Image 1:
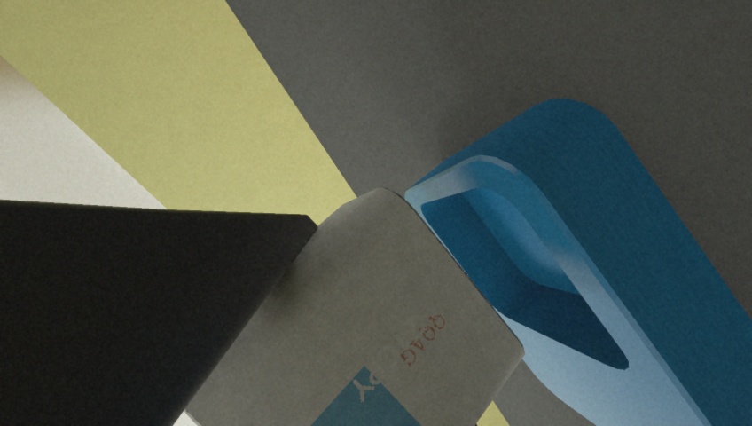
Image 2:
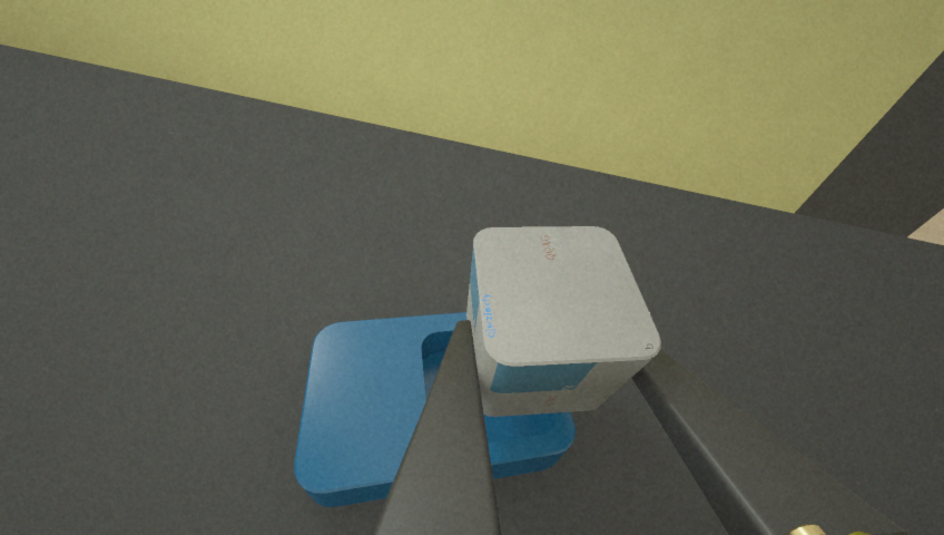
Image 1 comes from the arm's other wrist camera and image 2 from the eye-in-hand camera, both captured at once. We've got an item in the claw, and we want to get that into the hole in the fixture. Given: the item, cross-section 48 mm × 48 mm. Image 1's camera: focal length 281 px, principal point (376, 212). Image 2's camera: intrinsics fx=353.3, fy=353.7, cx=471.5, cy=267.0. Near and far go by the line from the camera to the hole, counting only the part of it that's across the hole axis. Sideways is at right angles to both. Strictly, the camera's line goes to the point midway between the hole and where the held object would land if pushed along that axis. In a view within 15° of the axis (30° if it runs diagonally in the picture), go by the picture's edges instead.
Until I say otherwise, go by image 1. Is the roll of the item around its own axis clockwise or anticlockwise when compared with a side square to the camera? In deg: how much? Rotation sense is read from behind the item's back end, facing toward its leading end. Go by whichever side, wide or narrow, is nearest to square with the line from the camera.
23° clockwise

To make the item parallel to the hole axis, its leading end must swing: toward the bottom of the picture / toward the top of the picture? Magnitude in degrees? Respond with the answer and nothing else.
6° down

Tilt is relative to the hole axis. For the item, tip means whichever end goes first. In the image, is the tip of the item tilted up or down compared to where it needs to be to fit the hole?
up

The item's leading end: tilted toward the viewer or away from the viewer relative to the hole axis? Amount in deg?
5° away

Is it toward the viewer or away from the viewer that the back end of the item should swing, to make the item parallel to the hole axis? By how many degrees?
5° away

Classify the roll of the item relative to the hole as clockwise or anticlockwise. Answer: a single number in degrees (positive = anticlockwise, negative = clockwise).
-5

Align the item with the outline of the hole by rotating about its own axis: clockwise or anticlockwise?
anticlockwise

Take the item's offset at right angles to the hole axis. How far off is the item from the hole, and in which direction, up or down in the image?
15.0 mm up

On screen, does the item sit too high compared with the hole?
Yes

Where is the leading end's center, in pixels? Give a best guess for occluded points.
(415, 264)

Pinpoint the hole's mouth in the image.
(496, 268)

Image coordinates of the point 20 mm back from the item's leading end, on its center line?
(361, 320)

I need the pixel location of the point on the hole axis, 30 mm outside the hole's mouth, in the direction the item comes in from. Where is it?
(417, 342)

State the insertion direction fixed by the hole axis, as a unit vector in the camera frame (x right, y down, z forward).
[0.77, -0.61, 0.18]

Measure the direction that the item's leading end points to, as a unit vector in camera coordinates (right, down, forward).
[0.71, -0.65, 0.28]

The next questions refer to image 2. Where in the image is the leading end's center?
(530, 350)

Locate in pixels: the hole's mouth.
(485, 378)

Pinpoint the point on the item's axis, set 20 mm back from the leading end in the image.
(541, 325)

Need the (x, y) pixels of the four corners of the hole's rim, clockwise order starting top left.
(419, 333), (525, 324), (562, 431), (430, 452)

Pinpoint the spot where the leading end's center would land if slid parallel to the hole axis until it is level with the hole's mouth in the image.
(520, 372)

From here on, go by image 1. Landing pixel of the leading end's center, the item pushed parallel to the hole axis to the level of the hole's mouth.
(462, 224)
